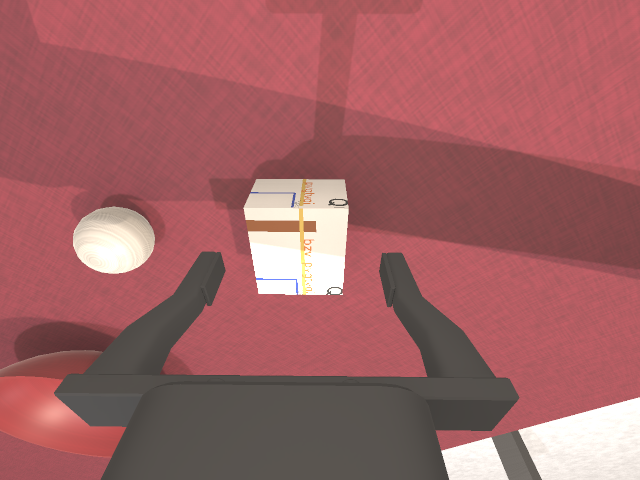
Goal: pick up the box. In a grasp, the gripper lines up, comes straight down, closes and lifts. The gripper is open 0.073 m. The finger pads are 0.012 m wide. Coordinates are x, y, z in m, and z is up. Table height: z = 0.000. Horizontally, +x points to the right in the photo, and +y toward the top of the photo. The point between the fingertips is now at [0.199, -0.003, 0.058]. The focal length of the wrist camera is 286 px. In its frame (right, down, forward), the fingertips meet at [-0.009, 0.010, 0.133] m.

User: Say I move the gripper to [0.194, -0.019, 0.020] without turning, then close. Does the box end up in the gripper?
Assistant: Yes.

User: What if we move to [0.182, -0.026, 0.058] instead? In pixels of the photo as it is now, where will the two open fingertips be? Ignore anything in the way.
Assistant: [201, 294] and [343, 295]

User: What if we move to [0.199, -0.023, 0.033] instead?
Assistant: [242, 259] and [369, 259]
